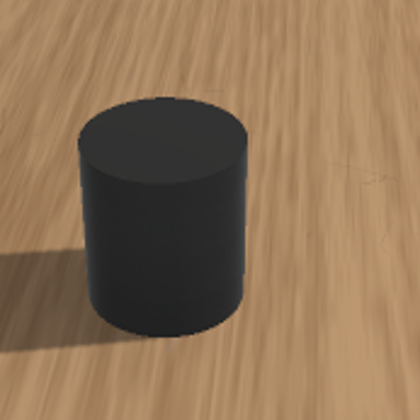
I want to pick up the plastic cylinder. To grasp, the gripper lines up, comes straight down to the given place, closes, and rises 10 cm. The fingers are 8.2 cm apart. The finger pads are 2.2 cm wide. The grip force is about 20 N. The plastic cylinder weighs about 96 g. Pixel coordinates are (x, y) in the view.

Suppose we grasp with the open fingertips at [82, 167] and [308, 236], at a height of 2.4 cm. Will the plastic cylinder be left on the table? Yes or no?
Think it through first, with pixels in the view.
Way in: clear.
The fingers overlap it by 3.1 cm from their tips.
Width at the pads: 4.7 cm
Once gripped, the pads press on it about 10° from head-on.
Weight: about 96 g
Center of mass: [164, 216], 1.6 cm horizontally from the middle of where it's gripped
The pads can hold that.
Answer: No
